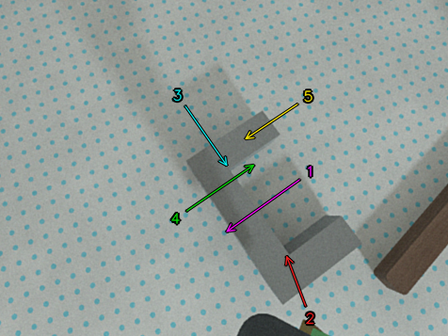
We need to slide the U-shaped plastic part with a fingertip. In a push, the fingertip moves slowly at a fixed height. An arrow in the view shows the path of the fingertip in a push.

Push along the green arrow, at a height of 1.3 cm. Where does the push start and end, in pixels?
From (186, 210) to (253, 165)

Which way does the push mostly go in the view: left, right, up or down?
right

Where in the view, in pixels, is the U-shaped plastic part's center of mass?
(259, 207)

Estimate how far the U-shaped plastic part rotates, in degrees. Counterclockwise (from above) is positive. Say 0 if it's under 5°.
-37
